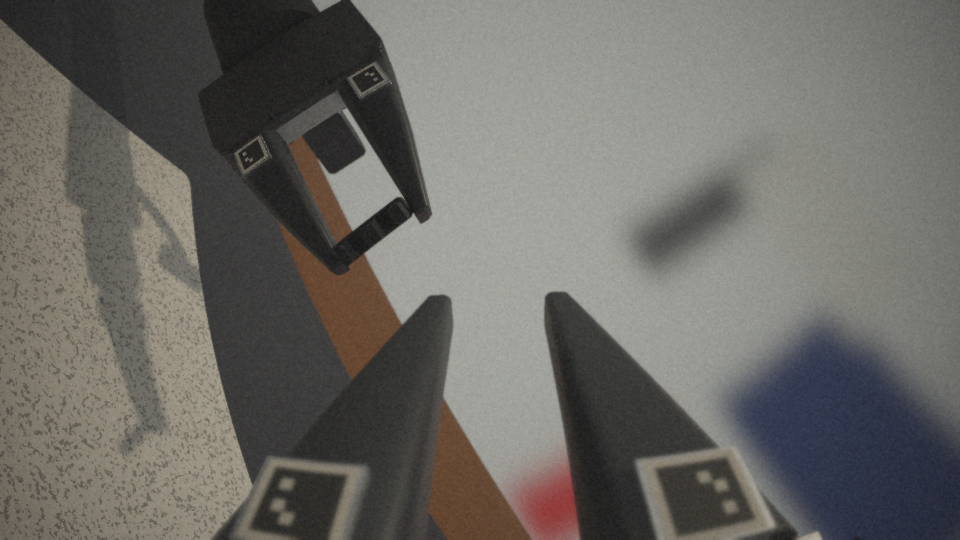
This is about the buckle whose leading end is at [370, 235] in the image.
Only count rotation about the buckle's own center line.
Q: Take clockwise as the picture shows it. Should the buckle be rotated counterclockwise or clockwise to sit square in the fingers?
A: clockwise
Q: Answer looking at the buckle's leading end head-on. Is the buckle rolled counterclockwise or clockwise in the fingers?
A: counterclockwise
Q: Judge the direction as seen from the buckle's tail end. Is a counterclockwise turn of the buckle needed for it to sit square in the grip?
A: yes
